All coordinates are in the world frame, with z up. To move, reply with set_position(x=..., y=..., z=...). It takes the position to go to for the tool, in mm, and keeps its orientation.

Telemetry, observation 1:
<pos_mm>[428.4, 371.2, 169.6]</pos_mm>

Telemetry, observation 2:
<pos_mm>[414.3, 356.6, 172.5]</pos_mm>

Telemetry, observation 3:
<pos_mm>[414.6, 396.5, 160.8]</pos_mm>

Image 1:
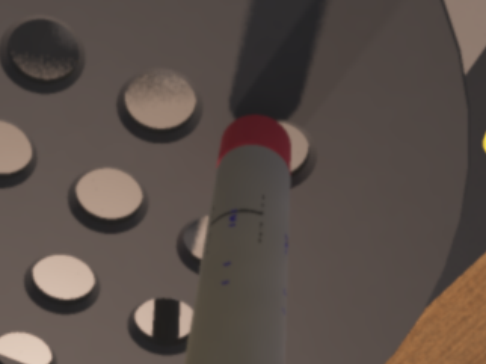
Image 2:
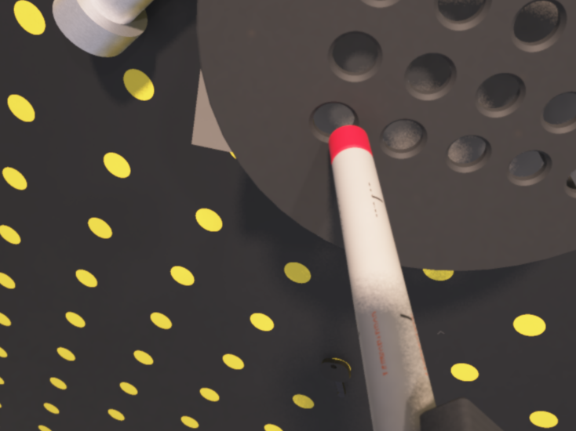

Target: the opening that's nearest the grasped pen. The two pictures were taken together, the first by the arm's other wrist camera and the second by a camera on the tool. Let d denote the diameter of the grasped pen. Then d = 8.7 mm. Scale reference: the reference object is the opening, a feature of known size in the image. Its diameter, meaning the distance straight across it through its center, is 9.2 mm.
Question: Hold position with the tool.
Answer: set_position(x=414.6, y=396.5, z=160.8)
